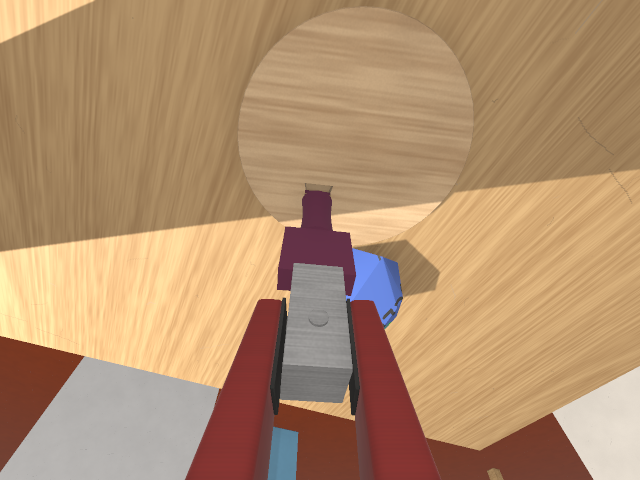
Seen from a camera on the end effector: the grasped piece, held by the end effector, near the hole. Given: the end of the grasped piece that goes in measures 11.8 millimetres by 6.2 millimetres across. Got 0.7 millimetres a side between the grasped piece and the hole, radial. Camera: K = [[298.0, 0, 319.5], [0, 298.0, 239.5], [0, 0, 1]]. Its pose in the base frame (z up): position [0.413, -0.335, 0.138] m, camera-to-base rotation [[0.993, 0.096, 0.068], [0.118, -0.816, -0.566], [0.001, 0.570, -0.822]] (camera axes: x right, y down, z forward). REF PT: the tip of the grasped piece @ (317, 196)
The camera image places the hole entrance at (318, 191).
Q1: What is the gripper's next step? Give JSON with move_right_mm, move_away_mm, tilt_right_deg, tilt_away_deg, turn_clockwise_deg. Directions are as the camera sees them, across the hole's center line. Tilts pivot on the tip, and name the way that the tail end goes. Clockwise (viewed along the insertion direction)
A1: {"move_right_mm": 0.4, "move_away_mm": -0.4, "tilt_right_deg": 0, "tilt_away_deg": 0, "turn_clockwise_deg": 0}

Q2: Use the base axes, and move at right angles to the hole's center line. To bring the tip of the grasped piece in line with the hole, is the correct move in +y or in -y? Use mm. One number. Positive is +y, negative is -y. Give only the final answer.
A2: 0

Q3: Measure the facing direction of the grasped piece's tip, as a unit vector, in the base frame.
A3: [0.00, 0.01, -1.00]

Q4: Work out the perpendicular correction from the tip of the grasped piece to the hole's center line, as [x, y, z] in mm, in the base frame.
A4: [0.4, 0.4, 0.0]

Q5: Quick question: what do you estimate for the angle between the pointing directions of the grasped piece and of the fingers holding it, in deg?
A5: 0

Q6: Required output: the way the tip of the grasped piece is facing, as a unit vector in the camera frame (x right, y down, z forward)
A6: [0.00, -0.57, 0.82]

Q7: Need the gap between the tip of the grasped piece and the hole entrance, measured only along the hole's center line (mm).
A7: 5

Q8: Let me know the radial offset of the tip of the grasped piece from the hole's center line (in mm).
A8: 1
